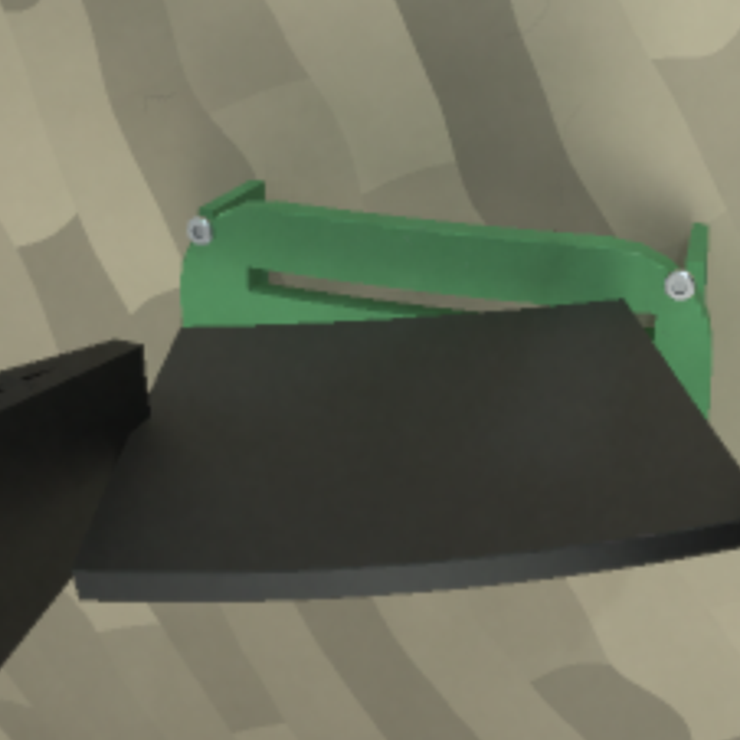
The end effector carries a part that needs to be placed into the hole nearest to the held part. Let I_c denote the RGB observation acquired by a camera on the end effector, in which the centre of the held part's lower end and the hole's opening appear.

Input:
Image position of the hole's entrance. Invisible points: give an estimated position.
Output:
(441, 307)
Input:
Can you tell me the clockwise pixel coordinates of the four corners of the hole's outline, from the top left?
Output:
(246, 266), (655, 313), (654, 340), (248, 291)
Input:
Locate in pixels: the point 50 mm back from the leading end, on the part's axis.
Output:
(414, 483)
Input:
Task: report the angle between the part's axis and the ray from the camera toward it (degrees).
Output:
21 degrees
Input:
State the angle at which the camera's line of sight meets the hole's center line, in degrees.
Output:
26 degrees
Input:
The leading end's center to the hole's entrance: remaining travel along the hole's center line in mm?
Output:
13.6 mm
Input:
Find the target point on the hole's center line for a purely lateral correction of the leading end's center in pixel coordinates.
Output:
(418, 337)
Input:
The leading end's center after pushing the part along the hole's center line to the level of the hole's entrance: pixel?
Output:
(427, 298)
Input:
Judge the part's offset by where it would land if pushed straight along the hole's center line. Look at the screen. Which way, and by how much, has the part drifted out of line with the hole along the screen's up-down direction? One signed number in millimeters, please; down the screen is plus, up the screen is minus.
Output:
-1.3 mm
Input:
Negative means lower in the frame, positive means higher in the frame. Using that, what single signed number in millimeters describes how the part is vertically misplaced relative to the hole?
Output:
+1.3 mm
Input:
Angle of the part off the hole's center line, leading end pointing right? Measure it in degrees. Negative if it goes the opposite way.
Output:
-18
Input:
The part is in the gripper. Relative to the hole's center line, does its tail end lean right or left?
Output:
Right
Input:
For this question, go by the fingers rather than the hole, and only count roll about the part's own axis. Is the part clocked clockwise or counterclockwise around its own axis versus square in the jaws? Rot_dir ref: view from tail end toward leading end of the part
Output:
Counterclockwise
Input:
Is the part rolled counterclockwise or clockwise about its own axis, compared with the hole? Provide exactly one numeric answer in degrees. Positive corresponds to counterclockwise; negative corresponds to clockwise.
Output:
5
